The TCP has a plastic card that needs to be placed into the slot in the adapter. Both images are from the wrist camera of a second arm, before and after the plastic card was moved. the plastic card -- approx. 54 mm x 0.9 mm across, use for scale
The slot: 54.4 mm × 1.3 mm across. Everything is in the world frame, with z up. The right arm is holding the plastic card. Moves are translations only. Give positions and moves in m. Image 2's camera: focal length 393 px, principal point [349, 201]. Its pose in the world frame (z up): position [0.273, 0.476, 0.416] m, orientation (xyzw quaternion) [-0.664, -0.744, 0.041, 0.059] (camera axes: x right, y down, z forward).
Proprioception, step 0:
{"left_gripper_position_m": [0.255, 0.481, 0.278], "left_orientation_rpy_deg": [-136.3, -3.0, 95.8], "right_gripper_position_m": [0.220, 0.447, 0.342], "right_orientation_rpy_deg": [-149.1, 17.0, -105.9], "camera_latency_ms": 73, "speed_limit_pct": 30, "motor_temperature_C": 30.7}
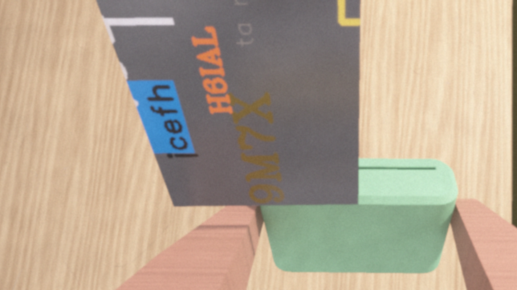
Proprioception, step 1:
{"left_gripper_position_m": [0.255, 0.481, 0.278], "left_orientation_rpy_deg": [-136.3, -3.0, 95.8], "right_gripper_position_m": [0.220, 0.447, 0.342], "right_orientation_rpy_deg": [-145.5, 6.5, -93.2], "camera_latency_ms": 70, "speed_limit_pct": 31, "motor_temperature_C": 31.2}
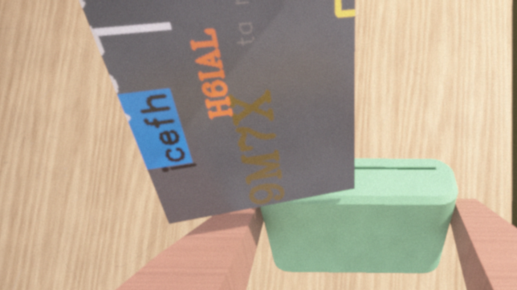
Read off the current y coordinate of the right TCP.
0.447 m

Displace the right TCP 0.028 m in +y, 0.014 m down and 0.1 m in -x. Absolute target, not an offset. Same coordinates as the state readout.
[0.120, 0.475, 0.328]

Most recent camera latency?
70 ms
